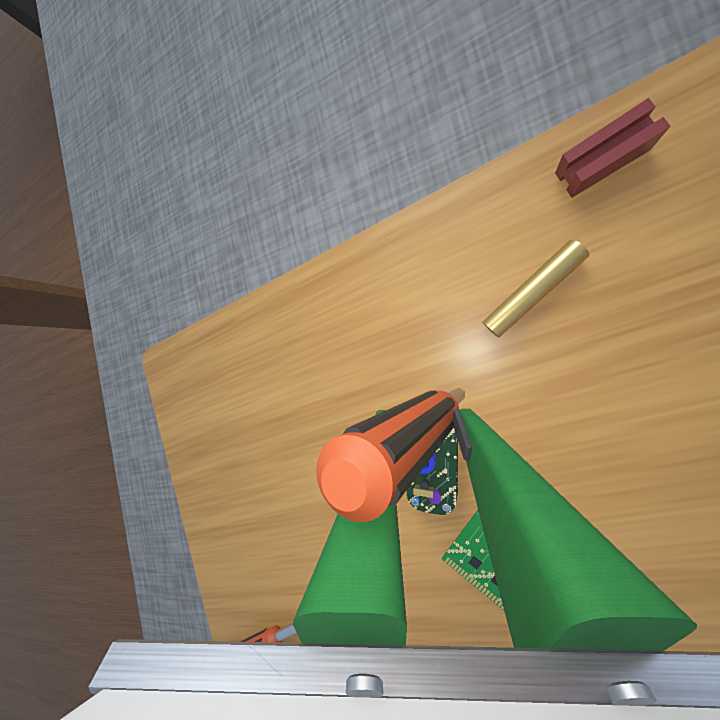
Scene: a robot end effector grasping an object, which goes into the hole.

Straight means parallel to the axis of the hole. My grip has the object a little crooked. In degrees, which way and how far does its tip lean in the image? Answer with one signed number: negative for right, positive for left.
-5°
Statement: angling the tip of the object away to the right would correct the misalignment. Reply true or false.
false
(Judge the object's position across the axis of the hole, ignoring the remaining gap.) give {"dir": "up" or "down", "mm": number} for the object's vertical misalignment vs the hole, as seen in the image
{"dir": "up", "mm": 39.6}
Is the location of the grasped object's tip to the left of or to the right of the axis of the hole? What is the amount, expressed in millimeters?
right, 19.0 mm
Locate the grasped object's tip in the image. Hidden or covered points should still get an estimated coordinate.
(458, 394)
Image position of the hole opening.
(423, 462)
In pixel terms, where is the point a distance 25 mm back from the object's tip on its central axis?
(450, 400)
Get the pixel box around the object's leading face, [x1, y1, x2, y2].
[453, 388, 464, 399]
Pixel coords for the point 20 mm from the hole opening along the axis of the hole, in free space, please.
(416, 476)
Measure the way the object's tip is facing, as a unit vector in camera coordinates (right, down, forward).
[0.44, -0.02, 0.90]
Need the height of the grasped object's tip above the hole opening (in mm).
6.3 mm
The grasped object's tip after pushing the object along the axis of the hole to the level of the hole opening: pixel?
(459, 392)
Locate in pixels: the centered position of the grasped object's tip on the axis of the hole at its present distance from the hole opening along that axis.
(421, 466)
